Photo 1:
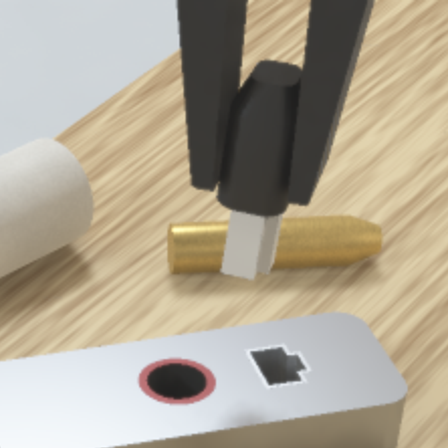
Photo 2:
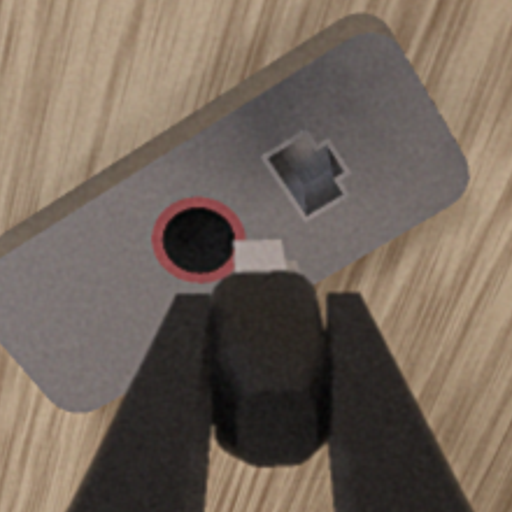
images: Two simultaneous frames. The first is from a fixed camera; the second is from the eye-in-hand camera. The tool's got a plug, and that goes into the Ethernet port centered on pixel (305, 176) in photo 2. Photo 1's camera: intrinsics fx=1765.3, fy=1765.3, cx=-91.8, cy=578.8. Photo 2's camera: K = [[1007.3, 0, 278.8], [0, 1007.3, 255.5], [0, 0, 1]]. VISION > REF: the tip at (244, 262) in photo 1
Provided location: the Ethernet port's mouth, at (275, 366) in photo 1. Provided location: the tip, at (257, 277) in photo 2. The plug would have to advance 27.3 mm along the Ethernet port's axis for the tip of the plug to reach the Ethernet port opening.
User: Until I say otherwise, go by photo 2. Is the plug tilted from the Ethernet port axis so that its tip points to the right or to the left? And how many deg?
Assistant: Left, 3 degrees

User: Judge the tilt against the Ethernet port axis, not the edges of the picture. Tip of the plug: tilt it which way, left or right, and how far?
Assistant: 3° to the right

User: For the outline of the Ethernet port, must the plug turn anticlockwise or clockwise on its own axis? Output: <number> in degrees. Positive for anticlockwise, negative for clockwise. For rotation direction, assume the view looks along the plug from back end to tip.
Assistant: 33

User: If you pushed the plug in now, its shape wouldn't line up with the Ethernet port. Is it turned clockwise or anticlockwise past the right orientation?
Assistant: It's turned clockwise past it.

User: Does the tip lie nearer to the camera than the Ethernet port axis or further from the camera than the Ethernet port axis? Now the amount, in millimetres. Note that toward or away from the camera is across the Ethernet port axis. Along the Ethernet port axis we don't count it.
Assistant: Further, 5.1 mm

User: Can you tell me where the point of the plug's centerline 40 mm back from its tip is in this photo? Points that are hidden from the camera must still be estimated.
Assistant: (276, 427)

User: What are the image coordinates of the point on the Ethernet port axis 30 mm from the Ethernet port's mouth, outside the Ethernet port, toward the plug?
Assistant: (313, 249)

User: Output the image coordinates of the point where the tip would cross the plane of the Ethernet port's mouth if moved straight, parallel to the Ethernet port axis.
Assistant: (258, 207)

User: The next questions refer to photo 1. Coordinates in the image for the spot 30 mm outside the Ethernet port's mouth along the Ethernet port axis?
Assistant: (290, 243)

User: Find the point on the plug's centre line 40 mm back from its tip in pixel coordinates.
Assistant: (276, 75)

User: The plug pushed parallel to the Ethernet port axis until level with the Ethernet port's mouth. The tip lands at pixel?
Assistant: (232, 373)

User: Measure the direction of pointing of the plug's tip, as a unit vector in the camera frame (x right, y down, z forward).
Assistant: [-0.02, 0.74, 0.67]

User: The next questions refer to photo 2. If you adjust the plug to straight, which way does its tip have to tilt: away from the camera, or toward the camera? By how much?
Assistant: Toward the camera, 2 degrees

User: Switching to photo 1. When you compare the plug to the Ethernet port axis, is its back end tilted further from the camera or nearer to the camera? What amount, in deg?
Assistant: Further, 1 degree

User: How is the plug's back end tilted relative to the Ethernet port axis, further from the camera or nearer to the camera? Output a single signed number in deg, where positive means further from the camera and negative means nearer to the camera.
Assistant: 1
